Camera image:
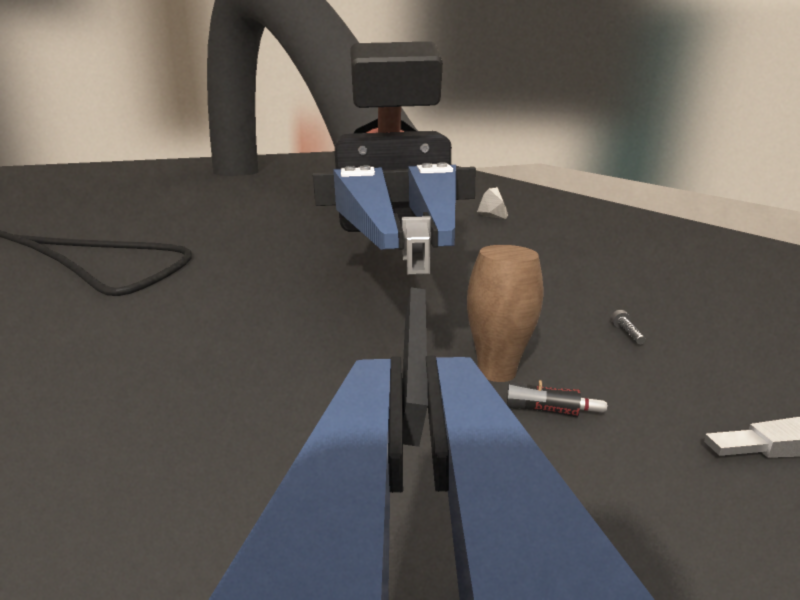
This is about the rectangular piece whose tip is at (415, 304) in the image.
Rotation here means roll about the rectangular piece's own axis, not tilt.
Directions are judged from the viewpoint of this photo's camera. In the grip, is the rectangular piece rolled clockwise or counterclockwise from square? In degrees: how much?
10 deg clockwise

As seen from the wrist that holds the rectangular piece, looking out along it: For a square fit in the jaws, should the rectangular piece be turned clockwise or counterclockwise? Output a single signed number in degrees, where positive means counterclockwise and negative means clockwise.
+10
